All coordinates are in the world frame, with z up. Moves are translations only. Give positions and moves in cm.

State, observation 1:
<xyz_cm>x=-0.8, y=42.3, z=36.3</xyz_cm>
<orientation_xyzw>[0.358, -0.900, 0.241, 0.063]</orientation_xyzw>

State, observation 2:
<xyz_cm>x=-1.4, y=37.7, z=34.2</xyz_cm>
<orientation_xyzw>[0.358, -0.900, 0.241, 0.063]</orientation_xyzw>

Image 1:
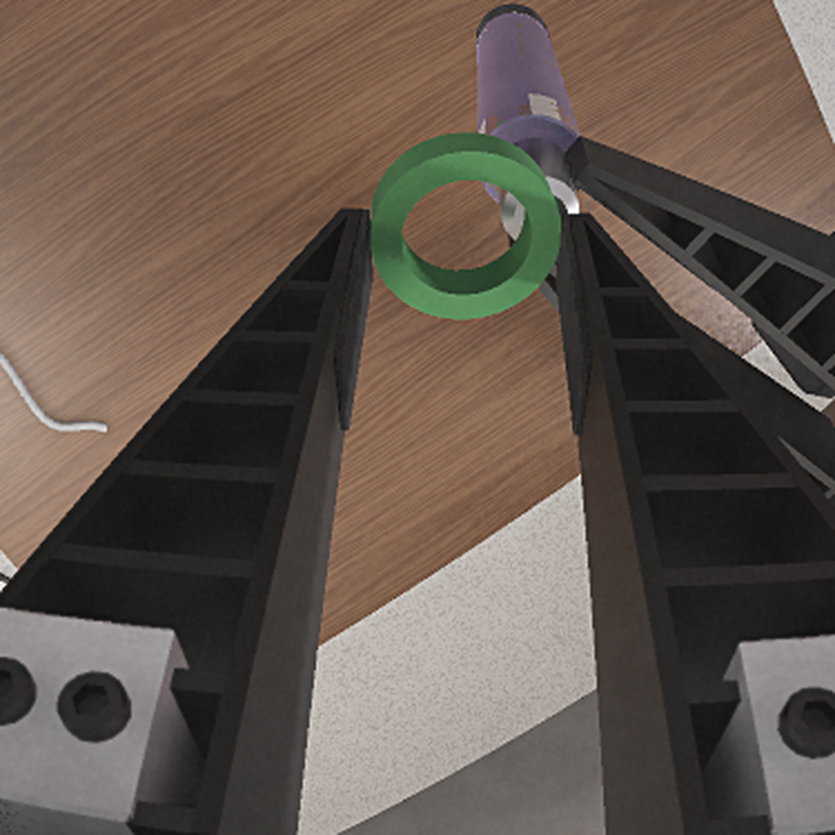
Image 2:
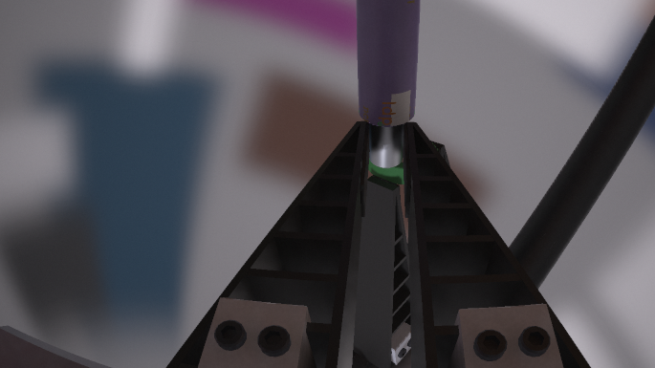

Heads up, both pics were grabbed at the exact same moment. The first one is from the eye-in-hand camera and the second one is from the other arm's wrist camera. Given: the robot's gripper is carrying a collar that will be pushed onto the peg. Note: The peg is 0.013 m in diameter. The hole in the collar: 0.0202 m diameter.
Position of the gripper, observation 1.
x=-0.8, y=42.3, z=36.3
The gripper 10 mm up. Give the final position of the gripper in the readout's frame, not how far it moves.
x=-1.4, y=37.7, z=35.2
